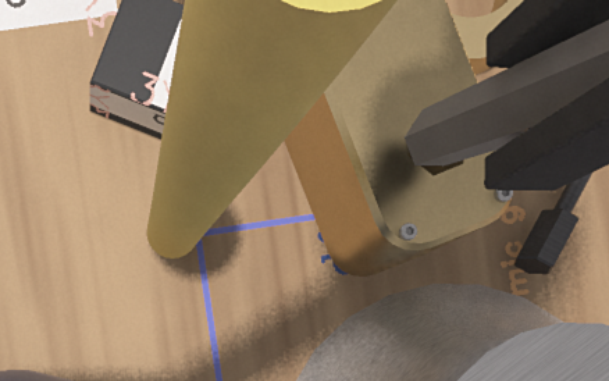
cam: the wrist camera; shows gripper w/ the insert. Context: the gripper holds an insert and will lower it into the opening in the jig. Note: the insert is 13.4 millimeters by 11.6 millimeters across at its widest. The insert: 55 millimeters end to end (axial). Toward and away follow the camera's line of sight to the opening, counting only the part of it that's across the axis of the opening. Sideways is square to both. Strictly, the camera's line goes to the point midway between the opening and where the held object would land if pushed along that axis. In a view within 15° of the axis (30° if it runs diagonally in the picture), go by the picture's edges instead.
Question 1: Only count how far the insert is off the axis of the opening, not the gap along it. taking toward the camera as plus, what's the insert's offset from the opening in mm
+5.4 mm
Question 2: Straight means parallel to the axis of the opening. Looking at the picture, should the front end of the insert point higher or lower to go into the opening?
lower
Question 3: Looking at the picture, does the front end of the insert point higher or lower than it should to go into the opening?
higher
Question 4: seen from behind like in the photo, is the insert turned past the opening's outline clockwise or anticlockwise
clockwise
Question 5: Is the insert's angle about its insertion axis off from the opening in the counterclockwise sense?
No.
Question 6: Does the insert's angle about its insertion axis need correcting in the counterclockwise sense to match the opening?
Yes.
